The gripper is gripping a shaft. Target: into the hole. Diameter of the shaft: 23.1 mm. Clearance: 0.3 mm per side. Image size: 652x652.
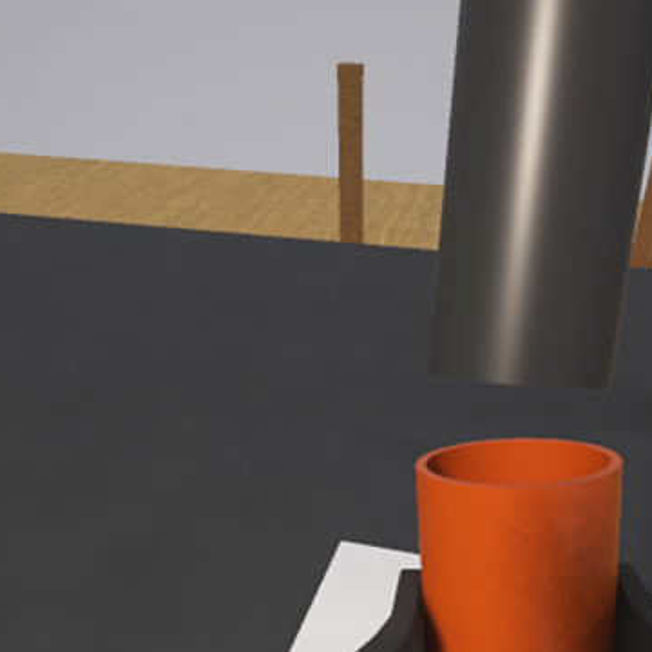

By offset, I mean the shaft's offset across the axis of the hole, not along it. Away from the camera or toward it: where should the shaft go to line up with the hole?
Toward it
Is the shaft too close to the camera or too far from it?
Too far
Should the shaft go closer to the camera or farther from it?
Closer
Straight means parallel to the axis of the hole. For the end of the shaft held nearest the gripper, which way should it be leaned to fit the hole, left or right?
left
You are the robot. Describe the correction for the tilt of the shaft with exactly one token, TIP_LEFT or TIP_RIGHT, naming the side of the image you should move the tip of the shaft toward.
TIP_RIGHT
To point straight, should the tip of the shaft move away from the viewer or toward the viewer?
away
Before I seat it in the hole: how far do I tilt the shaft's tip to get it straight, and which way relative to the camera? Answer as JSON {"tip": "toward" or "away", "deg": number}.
{"tip": "away", "deg": 5}
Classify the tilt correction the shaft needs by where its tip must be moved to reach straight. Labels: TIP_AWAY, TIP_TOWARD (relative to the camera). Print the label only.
TIP_AWAY
